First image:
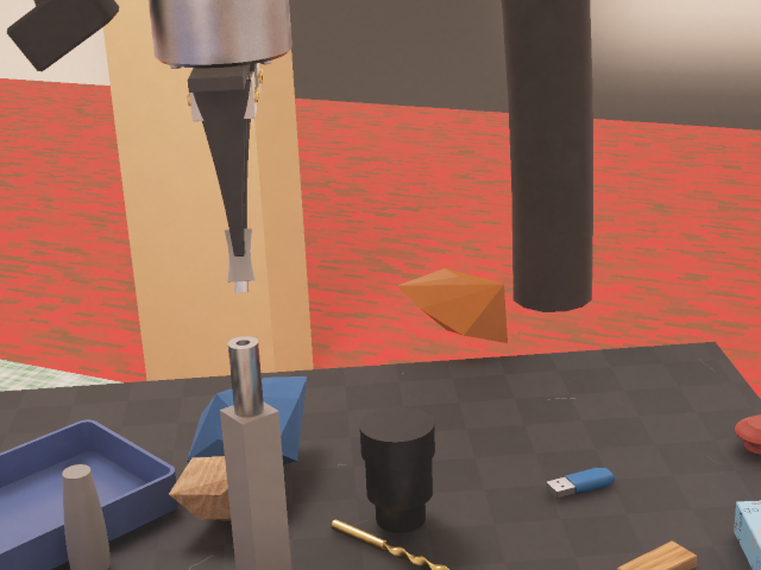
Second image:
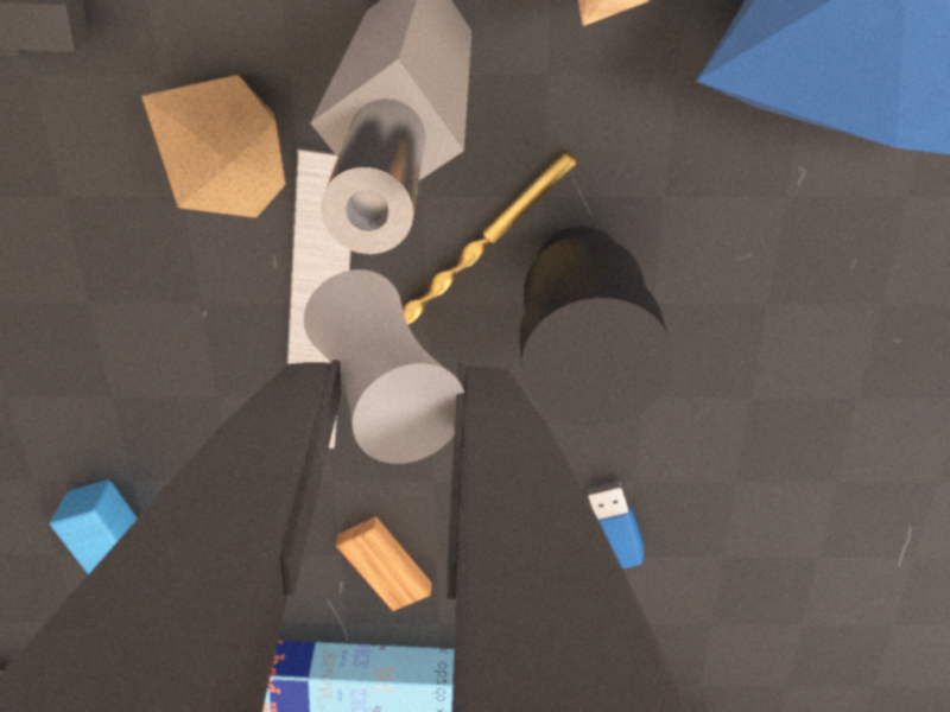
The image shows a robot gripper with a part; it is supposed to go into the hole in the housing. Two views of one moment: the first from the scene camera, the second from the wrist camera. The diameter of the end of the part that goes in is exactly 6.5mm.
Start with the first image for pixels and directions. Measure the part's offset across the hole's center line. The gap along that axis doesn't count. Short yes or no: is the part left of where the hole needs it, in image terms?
No
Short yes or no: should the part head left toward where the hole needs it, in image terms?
Yes
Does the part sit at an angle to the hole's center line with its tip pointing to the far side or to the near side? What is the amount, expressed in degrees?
near side, 21.7 degrees
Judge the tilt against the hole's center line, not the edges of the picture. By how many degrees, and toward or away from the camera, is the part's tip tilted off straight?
21.7 degrees, toward the camera.
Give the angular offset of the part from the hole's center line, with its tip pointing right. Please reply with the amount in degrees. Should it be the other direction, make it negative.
-1.7
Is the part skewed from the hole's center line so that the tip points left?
yes
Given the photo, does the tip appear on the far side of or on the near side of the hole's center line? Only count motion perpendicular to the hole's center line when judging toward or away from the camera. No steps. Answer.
near side
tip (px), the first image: (242, 292)
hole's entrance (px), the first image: (243, 342)
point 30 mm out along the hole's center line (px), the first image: (237, 284)
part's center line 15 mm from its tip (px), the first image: (240, 260)
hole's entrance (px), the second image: (366, 211)
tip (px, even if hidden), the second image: (343, 298)
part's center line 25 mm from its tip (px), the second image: (398, 393)
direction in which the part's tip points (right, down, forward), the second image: [-0.36, -0.50, 0.79]
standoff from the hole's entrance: 26 mm
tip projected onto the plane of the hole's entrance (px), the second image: (364, 221)
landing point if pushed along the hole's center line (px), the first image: (246, 342)
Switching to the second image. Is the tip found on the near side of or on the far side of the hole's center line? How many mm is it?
far side, 2 mm
